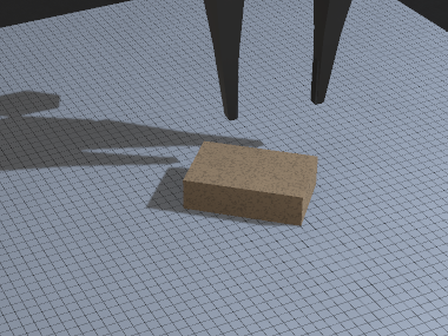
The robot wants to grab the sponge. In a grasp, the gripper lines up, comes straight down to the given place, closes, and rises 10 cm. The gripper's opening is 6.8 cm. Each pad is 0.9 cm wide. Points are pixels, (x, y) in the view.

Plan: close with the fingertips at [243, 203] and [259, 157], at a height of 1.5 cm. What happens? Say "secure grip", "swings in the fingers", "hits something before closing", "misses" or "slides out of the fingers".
secure grip
